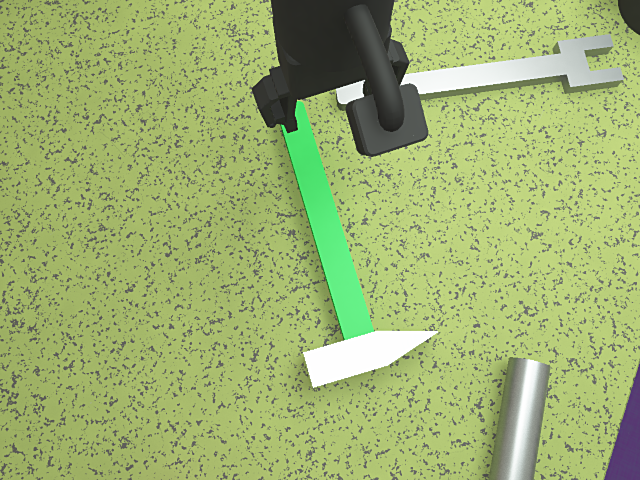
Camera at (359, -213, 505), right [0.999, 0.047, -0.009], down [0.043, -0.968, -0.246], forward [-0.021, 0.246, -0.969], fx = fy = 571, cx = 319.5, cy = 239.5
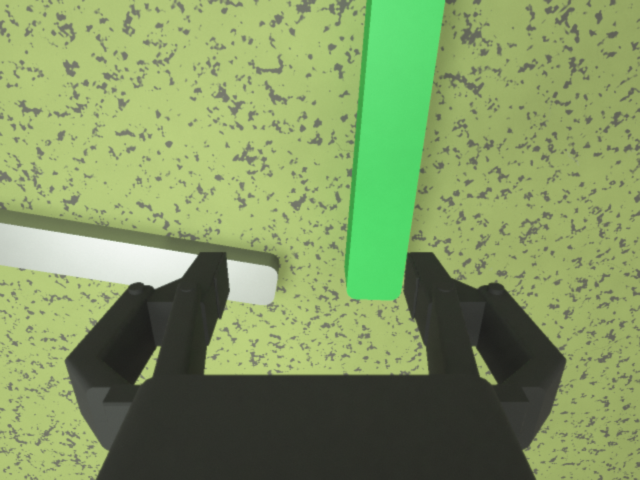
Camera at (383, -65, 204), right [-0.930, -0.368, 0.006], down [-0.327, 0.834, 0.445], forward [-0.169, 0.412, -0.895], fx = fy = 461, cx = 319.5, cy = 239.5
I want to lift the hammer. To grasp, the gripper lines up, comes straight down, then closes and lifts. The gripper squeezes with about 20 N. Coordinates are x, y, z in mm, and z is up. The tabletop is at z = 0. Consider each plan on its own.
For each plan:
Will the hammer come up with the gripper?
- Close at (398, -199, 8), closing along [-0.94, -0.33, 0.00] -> No
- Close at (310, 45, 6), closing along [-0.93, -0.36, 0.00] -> No
